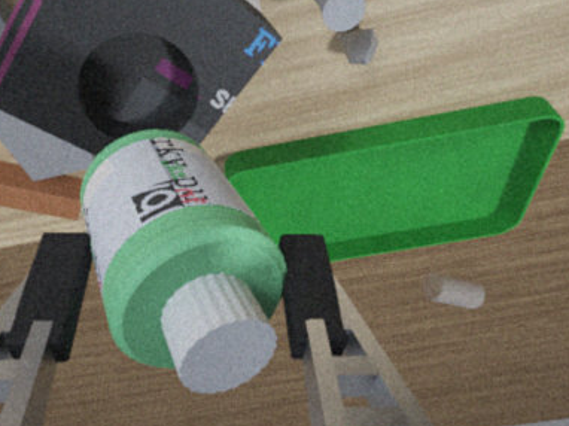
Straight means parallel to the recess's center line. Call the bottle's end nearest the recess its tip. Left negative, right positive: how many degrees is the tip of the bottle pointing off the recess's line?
-10°
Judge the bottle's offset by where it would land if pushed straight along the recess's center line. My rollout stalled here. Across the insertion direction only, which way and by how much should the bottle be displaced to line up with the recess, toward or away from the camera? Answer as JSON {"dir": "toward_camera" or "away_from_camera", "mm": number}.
{"dir": "toward_camera", "mm": 9.6}
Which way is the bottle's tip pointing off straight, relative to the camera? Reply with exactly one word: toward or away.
away
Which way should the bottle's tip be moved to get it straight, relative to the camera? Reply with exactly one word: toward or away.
toward
